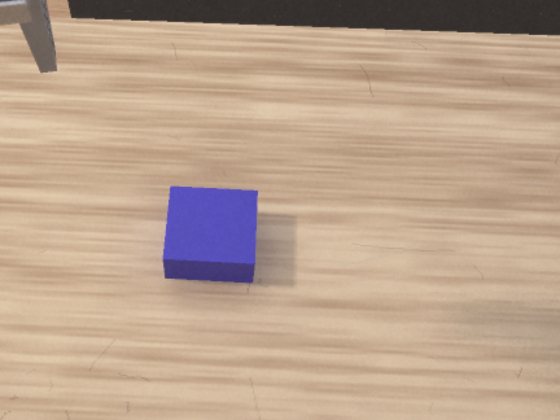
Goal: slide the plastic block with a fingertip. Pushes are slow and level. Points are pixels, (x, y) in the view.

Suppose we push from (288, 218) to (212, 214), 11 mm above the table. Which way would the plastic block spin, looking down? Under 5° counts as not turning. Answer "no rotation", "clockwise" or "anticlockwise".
anticlockwise
